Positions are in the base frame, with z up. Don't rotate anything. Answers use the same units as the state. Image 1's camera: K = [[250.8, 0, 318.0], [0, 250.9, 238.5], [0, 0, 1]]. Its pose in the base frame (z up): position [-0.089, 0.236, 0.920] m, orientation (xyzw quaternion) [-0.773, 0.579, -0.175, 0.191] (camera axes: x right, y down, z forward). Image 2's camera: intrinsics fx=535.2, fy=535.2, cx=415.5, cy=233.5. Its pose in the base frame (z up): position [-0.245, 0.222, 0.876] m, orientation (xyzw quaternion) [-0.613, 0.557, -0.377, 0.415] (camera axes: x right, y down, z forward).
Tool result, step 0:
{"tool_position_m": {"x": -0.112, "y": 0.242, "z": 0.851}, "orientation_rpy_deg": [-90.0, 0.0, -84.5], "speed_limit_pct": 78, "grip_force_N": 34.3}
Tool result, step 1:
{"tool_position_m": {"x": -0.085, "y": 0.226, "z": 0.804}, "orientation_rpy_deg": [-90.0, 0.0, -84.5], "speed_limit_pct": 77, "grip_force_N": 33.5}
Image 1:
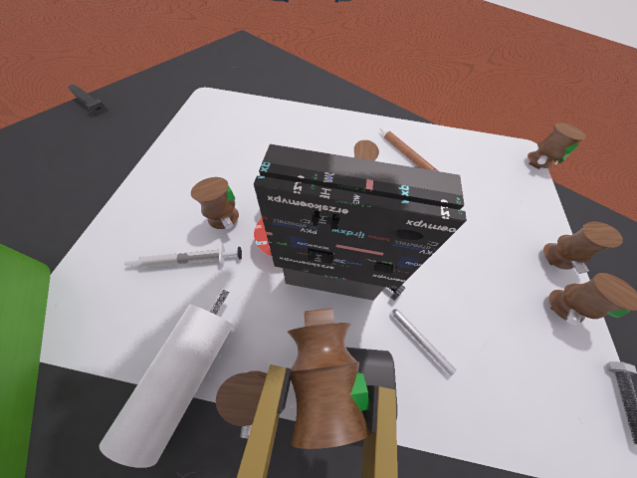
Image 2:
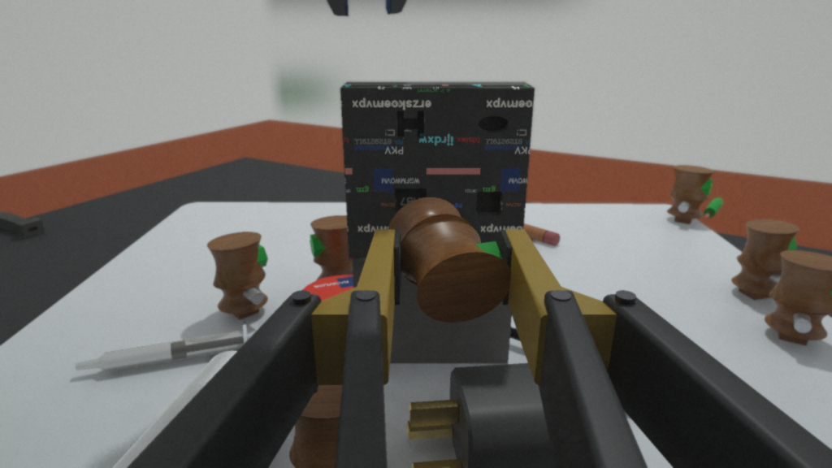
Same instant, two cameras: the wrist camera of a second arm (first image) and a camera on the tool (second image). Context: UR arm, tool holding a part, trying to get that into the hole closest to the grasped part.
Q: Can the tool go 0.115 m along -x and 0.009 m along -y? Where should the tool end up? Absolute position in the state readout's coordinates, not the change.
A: {"x": -0.200, "y": 0.217, "z": 0.804}
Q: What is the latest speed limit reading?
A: 77%
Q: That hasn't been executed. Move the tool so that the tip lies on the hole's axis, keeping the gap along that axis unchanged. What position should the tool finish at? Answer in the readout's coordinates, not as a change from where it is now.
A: {"x": -0.085, "y": 0.229, "z": 0.803}
